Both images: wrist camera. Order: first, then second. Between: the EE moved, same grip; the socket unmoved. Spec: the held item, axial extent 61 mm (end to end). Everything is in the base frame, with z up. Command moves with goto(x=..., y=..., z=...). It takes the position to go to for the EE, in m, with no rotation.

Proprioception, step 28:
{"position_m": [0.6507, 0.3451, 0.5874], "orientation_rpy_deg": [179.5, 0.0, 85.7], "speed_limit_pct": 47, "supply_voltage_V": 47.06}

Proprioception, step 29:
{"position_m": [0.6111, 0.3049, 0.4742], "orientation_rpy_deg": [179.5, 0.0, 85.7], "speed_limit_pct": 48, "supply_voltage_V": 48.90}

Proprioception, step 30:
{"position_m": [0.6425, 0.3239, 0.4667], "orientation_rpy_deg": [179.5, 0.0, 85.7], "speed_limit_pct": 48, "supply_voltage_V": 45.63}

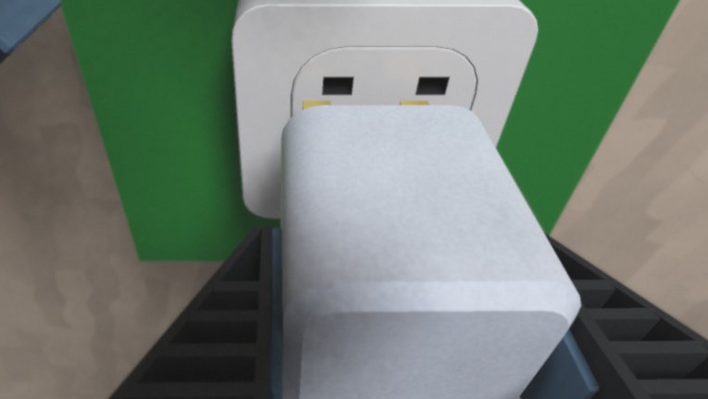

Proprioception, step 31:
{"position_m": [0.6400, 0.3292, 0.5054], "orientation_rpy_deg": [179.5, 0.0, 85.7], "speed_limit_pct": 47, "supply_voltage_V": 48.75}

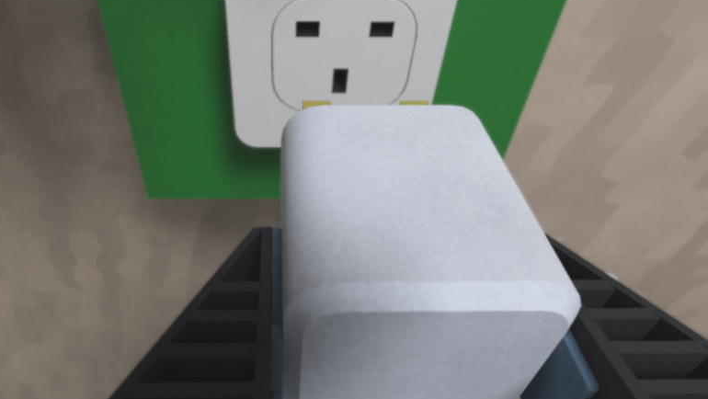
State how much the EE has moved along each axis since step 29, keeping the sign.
[0.0289, 0.0243, 0.0312]

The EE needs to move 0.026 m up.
goto(x=0.6400, y=0.3292, z=0.5314)
